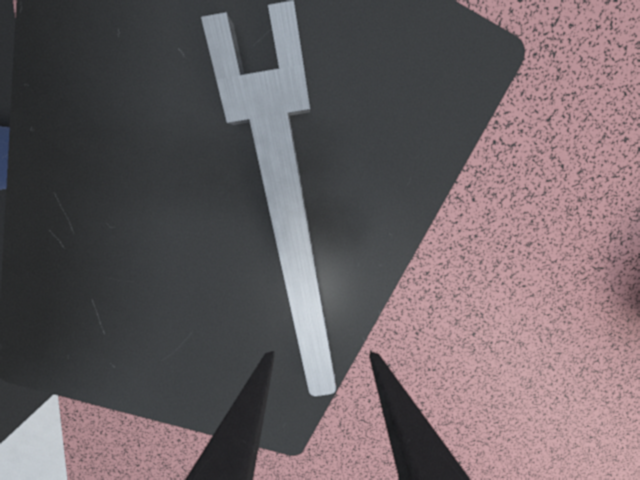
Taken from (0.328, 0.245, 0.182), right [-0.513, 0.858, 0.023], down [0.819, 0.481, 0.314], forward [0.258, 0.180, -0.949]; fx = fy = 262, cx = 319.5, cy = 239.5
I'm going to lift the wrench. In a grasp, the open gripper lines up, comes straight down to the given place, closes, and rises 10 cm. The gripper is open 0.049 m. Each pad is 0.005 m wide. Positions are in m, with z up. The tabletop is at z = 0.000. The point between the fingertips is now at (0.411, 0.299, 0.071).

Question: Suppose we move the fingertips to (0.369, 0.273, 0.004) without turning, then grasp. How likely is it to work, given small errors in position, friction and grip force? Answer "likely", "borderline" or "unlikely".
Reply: unlikely

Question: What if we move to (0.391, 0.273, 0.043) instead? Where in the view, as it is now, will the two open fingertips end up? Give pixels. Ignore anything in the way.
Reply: (257, 276) and (342, 277)

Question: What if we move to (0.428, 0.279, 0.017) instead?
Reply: (249, 305) and (317, 305)
